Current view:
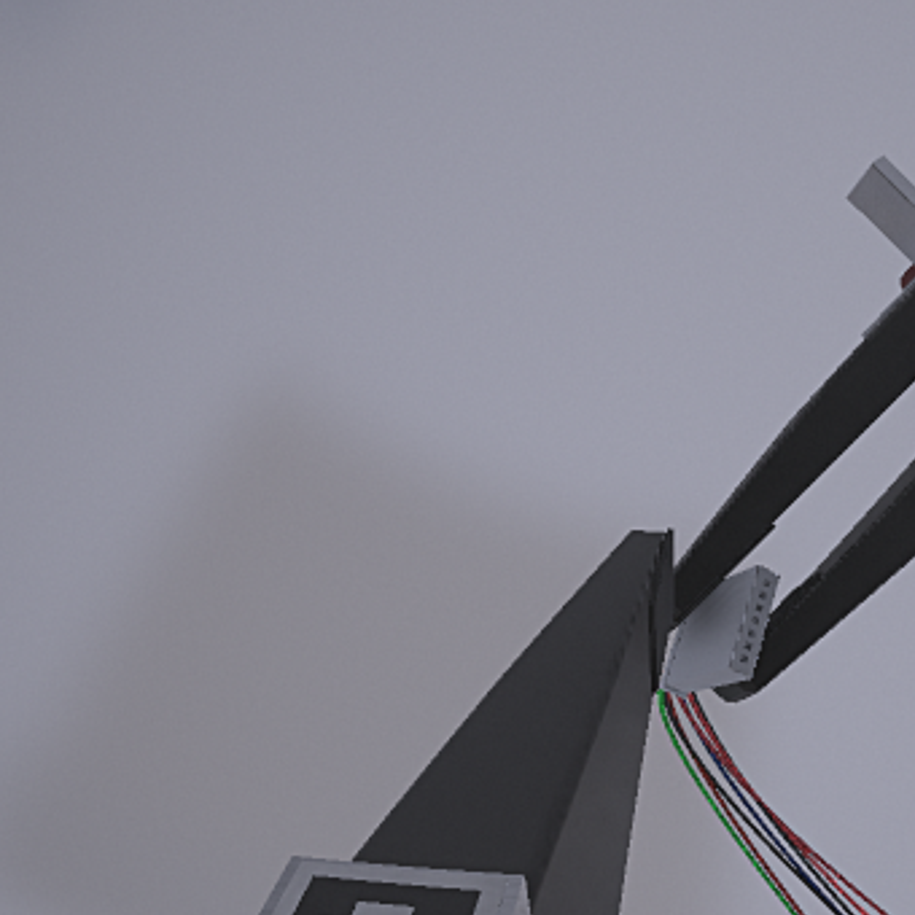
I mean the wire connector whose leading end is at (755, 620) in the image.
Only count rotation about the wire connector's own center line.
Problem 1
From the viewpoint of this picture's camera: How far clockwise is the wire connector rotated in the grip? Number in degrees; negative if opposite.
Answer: -26

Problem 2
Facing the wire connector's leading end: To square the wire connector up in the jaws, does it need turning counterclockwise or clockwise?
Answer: clockwise

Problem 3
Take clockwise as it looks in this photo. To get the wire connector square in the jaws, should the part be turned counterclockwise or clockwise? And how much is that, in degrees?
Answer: clockwise, 26 degrees

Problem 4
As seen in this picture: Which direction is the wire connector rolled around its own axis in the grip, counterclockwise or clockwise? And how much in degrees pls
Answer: counterclockwise, 26 degrees
